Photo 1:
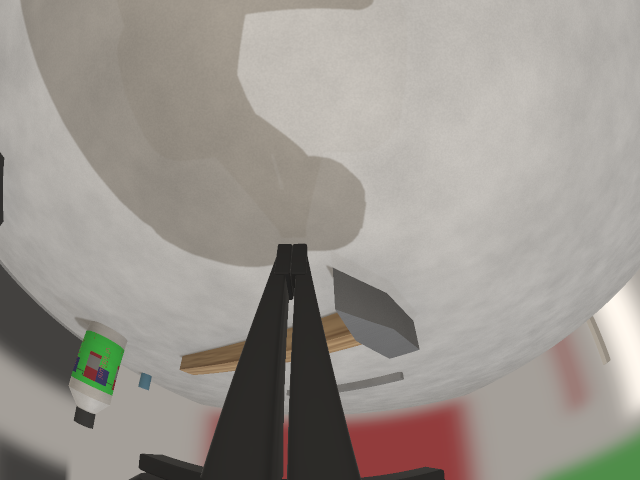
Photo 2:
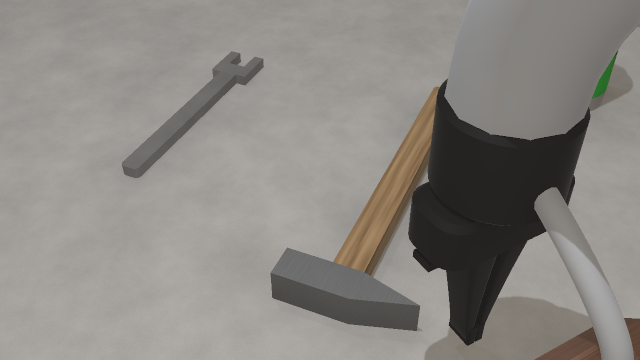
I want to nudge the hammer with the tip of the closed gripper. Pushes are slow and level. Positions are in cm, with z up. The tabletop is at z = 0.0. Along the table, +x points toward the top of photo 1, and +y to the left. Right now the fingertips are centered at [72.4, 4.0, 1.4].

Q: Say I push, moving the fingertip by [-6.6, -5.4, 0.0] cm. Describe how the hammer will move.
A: It slides, and turns clockwise by about 25° (seen from above).

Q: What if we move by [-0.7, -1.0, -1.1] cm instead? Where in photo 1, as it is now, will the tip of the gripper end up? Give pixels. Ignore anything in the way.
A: [318, 250]

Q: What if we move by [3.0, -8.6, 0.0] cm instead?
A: [496, 206]
